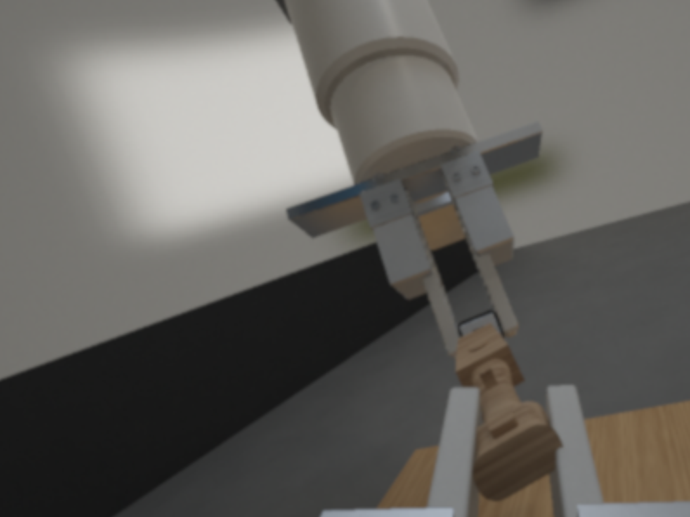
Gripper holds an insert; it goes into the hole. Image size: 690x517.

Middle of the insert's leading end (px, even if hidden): [476, 334]
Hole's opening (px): [480, 332]
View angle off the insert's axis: 14°
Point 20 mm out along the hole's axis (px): [480, 334]
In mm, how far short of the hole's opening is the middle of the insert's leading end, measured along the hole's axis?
Hard to tell when looking along the axis: about 0 to 9 mm. A side view would help.
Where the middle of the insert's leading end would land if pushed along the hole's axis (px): [477, 334]
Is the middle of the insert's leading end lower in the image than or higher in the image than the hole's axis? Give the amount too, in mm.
Lower, 0.5 mm
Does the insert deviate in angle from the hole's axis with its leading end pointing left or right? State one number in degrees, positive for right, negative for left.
-5
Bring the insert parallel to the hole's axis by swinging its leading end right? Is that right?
Yes
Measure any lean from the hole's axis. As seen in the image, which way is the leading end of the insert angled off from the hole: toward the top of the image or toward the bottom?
top
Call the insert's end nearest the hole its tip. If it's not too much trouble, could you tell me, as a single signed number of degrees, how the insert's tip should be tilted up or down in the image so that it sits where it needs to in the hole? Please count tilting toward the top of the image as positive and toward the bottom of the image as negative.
-12°
